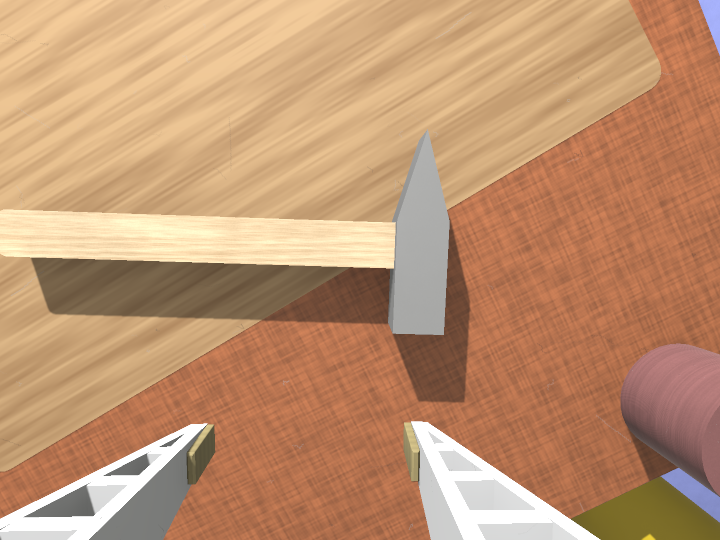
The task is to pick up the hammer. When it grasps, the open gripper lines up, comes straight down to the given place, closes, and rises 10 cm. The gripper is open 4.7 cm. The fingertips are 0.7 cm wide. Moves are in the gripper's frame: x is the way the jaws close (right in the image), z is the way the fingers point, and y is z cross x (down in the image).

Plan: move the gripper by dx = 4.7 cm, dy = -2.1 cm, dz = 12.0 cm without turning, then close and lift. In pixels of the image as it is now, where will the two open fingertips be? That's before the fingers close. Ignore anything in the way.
(375, 288) and (463, 288)

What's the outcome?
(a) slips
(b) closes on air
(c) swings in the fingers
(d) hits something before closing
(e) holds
b
